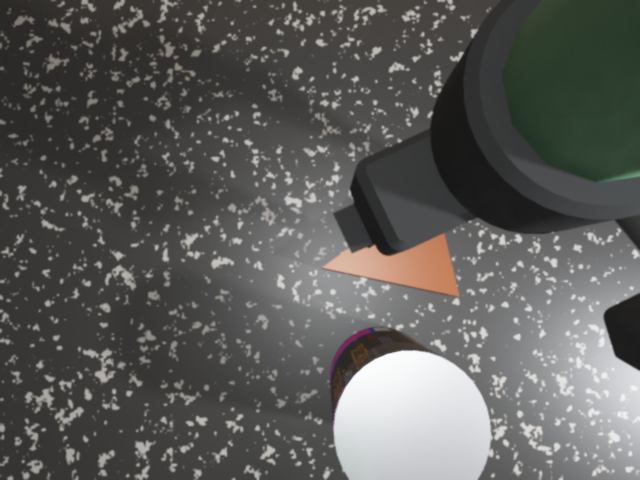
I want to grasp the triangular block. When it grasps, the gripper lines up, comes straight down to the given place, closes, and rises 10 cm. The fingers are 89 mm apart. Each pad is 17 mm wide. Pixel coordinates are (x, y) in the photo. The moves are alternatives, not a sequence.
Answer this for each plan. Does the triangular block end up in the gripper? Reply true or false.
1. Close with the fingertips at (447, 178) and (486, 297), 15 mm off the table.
false
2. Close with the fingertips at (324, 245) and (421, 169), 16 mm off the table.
false
